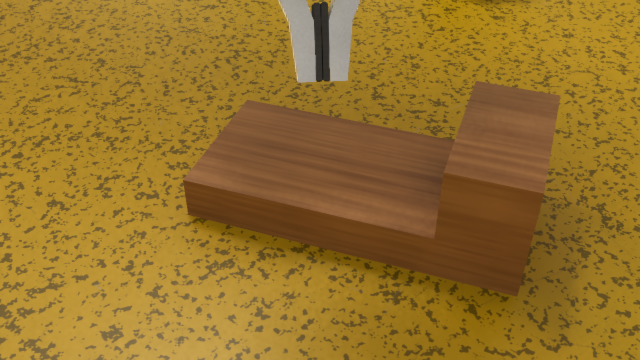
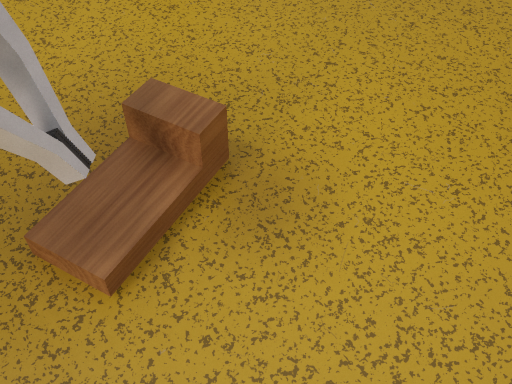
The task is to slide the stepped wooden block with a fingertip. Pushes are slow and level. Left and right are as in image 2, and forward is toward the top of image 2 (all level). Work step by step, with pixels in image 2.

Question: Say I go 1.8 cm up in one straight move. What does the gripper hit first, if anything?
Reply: Path of the gripper's tip: [81, 169] to [70, 140]
Height above the table: 3.6 cm to 5.4 cm
Nothing is in the way.
Answer: Nothing
